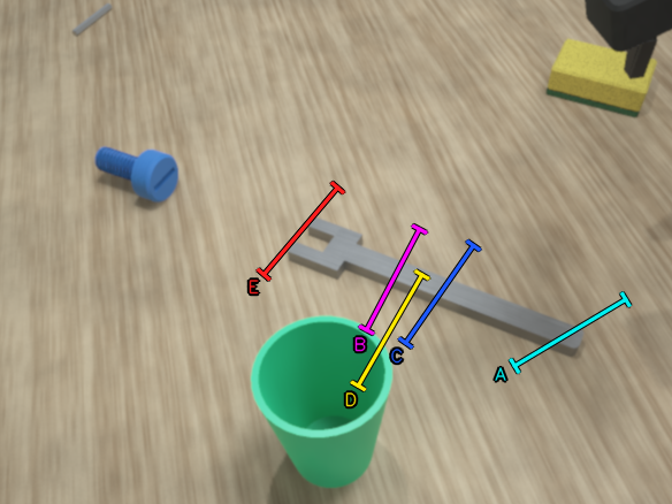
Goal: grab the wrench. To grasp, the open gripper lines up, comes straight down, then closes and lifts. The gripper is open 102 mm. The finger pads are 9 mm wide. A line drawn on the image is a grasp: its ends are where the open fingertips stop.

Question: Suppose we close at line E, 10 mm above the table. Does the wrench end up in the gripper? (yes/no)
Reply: no
